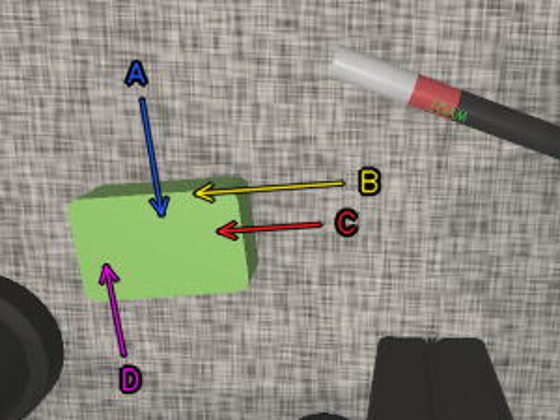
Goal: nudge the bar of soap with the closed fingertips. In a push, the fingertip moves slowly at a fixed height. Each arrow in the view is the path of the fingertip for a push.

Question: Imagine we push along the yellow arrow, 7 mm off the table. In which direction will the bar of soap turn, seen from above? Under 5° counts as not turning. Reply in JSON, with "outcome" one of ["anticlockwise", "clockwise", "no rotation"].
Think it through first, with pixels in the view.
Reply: The push goes from [342, 183] to [196, 193].
In the view, it goes mostly left.
The center of mass is at [168, 237]. Projected to the push's height, it's at [171, 233].
The push's line passes above the center of mass.
Pushing left, above the center of mass, turns it counterclockwise.
Answer: {"outcome": "anticlockwise"}
